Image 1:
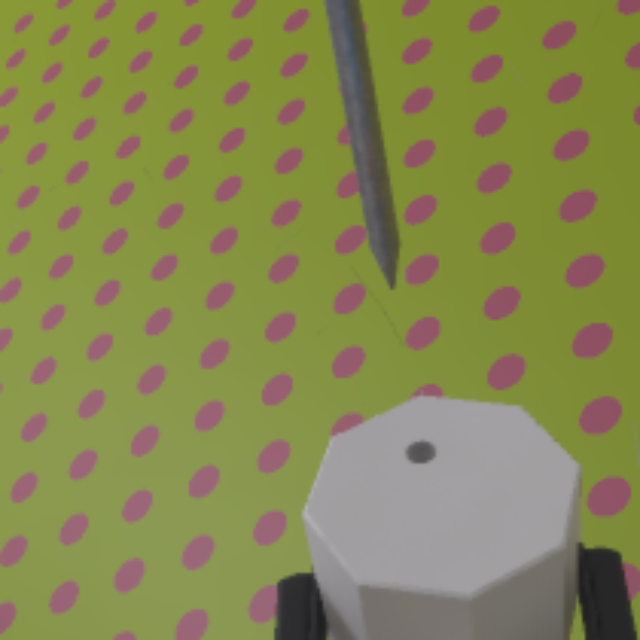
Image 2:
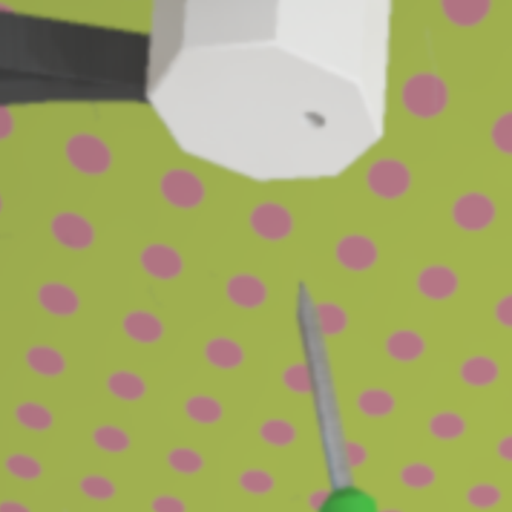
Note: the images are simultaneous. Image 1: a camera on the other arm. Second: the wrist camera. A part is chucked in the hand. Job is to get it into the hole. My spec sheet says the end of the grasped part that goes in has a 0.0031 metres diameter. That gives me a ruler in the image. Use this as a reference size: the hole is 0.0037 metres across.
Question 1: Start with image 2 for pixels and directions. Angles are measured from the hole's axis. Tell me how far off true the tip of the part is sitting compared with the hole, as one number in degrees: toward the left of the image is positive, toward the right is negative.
14.5°
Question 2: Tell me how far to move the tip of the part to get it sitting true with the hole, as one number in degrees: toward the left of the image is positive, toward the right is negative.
-14.5°
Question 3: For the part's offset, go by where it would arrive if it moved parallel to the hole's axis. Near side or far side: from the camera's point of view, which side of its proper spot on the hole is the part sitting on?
Near side
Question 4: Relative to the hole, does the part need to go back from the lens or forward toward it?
Back from the lens, 1.2 mm.
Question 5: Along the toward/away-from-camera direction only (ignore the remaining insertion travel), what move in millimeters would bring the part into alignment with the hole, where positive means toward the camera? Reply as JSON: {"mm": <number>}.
{"mm": -1.2}
